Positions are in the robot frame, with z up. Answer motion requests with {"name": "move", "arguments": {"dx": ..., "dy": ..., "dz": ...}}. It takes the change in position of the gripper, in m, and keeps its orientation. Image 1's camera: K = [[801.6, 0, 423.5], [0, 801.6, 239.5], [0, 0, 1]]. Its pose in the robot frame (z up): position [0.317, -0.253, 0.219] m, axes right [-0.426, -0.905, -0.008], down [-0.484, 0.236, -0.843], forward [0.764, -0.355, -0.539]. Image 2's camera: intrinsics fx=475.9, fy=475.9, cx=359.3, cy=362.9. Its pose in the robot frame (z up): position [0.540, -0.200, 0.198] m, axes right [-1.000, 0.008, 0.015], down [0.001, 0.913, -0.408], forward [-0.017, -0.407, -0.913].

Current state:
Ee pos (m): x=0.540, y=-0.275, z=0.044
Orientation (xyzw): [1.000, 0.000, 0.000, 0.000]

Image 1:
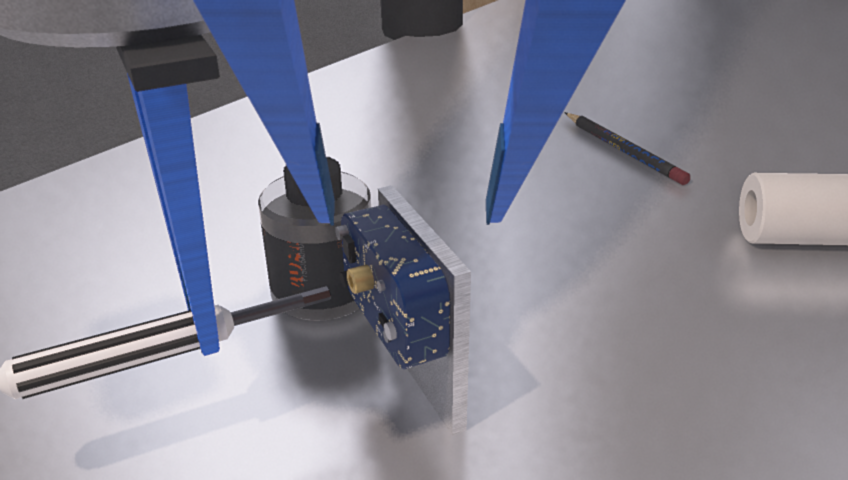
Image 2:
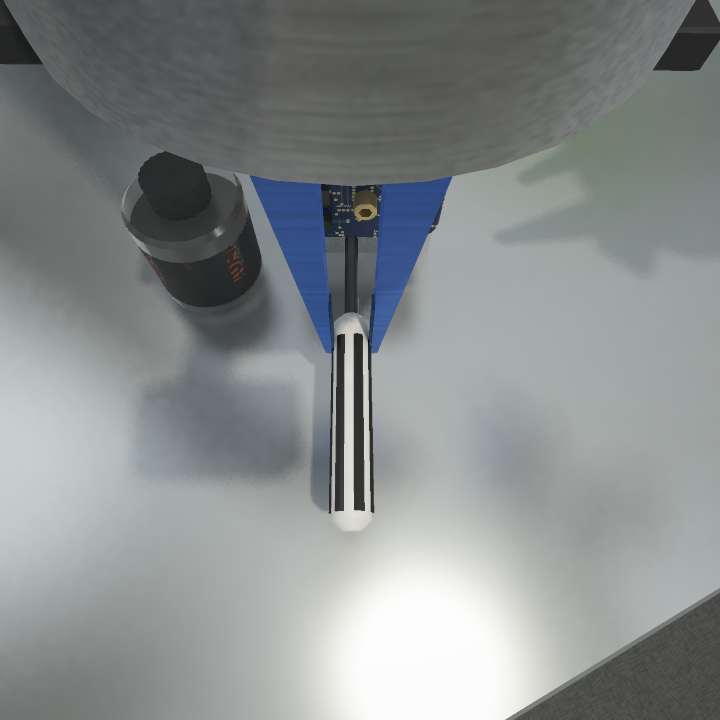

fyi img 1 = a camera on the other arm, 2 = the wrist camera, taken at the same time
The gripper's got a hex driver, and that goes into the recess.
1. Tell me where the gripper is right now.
x=0.540, y=-0.275, z=0.044

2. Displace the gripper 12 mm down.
{"name": "move", "arguments": {"dx": 0.000, "dy": 0.000, "dz": -0.012}}
